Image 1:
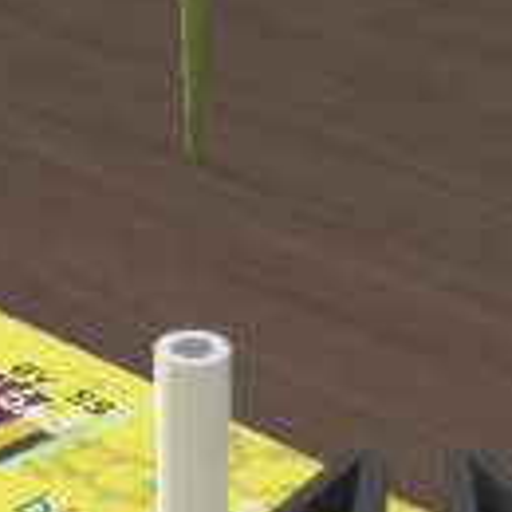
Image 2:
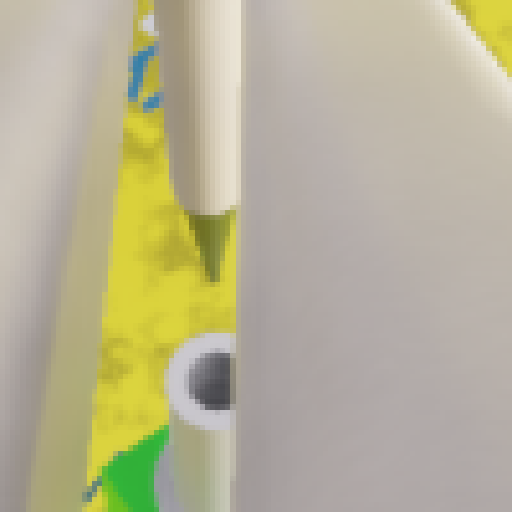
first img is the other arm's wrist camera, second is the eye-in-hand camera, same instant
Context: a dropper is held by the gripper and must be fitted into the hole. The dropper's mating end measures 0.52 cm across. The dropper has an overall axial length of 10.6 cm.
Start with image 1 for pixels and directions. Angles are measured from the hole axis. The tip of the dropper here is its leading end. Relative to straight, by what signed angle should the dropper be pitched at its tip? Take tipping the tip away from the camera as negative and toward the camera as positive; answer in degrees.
-8°

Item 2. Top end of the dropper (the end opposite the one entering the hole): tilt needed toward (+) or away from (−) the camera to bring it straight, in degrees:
8°
